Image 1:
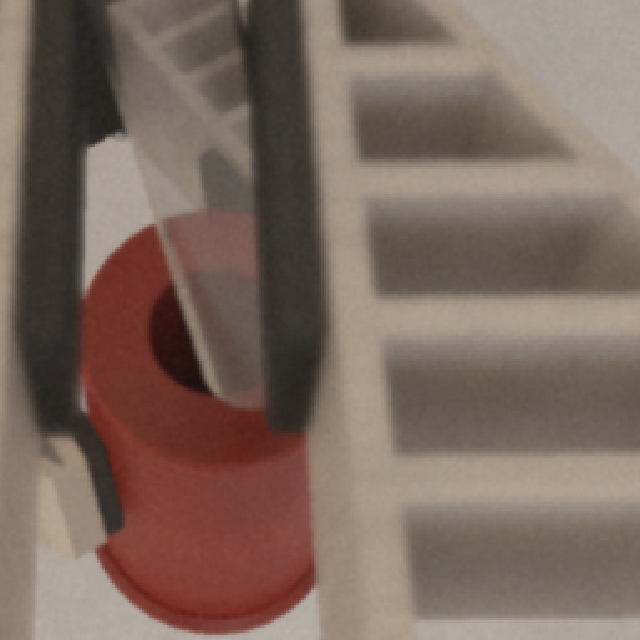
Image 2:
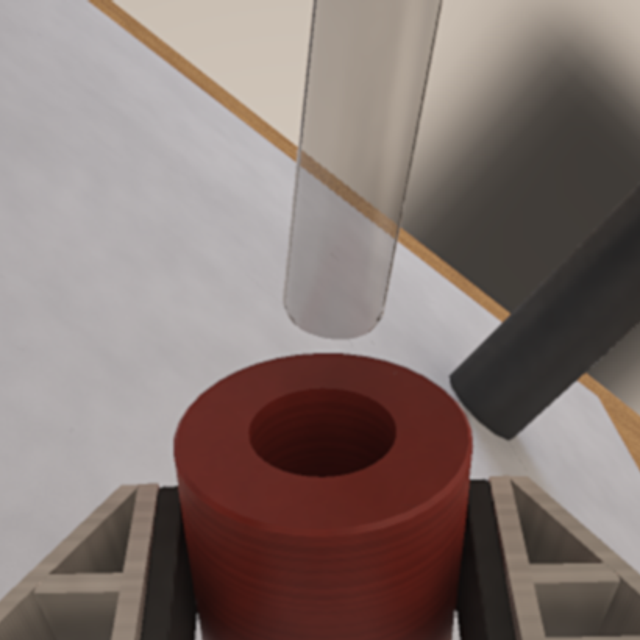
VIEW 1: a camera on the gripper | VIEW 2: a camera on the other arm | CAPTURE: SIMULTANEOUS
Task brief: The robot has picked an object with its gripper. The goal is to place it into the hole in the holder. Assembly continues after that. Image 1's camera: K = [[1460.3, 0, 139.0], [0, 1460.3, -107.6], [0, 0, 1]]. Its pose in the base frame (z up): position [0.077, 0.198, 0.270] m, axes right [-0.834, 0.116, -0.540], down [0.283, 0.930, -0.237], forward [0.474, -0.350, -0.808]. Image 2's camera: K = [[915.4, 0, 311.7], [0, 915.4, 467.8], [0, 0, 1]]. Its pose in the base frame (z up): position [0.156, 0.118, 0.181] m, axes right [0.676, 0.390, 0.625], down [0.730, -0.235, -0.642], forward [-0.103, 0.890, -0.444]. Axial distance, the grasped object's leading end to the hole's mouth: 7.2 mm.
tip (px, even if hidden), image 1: [255, 363]
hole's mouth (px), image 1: [217, 329]
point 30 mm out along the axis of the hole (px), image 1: [222, 146]
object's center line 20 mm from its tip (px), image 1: [226, 251]
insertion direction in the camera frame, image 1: [0.03, 0.69, 0.72]
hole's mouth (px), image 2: [322, 430]
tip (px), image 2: [332, 313]
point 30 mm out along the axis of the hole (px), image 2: [314, 63]
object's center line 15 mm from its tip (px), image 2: [356, 147]
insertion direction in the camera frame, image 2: [0.02, 0.78, 0.63]
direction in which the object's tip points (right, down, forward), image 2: [-0.11, 0.74, 0.67]
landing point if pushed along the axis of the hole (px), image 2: [333, 382]
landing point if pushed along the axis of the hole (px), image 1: [252, 400]
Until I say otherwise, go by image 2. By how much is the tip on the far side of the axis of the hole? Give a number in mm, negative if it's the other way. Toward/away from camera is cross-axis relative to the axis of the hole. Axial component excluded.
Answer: +7
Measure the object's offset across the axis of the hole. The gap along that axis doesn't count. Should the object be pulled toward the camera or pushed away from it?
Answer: pulled
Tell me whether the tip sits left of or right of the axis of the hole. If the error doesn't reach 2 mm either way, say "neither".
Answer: neither
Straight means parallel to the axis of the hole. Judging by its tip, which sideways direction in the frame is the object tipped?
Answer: Left
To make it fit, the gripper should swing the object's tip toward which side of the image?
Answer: Right
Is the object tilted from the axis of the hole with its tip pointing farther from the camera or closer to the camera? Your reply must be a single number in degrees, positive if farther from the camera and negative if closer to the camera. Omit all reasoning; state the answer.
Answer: +2.9
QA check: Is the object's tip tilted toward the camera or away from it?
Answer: The tip is tilted 2.9° away from the camera.
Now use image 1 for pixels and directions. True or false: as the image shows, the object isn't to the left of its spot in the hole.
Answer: True
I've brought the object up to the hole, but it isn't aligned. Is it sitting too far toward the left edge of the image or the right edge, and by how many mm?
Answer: The right edge, 3 mm
